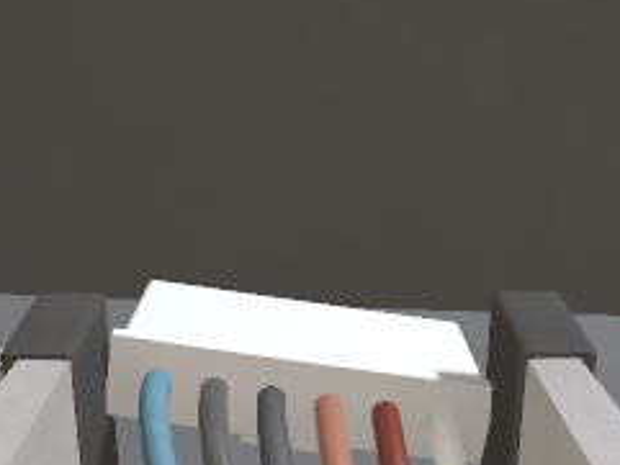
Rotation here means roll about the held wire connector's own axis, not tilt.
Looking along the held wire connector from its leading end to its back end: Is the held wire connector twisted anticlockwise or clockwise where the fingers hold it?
Anticlockwise
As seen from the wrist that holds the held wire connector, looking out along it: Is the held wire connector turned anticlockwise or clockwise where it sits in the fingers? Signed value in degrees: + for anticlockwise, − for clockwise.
-8
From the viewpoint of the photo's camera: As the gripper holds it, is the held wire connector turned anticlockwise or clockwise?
Clockwise
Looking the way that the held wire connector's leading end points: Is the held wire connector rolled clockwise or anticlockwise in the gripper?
Clockwise
